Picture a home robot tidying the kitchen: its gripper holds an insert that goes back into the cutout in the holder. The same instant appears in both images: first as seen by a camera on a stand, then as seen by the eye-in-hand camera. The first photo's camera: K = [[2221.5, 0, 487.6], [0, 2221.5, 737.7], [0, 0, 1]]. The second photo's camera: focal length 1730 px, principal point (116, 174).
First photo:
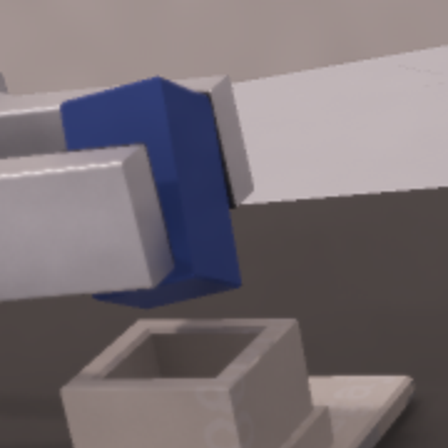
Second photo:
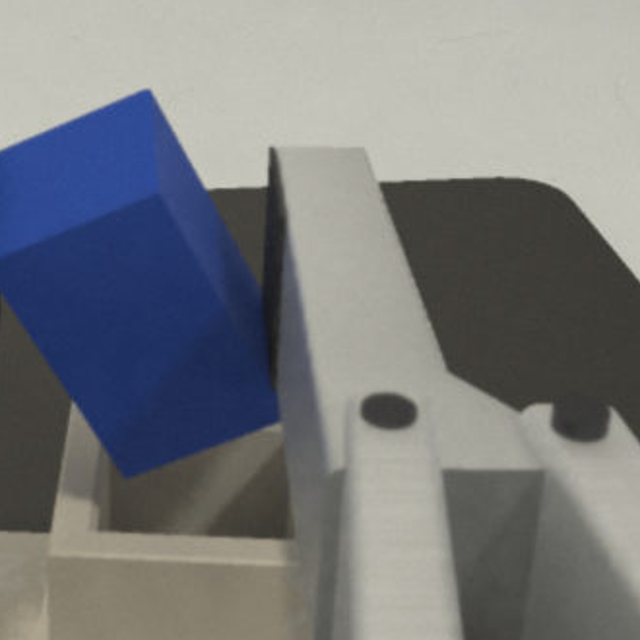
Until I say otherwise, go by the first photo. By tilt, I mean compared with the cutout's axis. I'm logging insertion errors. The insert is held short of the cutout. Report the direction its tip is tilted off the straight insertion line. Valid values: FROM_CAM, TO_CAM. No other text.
TO_CAM

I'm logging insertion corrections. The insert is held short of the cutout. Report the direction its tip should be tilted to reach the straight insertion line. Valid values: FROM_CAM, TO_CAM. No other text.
FROM_CAM

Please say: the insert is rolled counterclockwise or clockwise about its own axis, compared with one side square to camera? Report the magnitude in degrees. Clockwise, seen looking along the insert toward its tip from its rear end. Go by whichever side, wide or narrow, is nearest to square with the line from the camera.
25° clockwise

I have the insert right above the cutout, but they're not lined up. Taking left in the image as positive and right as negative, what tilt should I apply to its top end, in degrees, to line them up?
2°

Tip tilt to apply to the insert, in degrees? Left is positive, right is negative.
-2°

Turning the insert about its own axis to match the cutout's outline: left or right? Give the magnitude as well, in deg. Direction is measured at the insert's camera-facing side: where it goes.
3° left

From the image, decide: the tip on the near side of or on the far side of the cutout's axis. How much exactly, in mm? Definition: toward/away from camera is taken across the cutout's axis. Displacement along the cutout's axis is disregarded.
0.1 mm to the near side
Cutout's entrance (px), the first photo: (180, 352)
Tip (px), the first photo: (169, 294)
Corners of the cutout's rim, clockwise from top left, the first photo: (97, 377), (150, 329), (261, 328), (213, 376)
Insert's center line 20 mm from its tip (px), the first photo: (149, 178)
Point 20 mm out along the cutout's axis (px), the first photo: (157, 241)
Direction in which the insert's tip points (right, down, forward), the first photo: [0.17, 0.99, 0.05]
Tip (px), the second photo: (202, 393)
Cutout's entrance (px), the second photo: (199, 473)
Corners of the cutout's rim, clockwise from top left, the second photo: (109, 418), (292, 425), (298, 535), (96, 527)
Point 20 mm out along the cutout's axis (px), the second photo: (204, 320)
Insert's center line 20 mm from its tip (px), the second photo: (124, 265)
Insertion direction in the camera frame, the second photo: [-0.01, 0.91, 0.41]
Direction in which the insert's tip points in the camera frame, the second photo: [0.43, 0.74, 0.51]
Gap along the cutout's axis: 10.6 mm
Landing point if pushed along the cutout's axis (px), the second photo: (199, 473)
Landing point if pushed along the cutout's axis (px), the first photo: (181, 352)

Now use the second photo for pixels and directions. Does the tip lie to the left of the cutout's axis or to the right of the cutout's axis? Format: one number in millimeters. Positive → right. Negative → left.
0.0
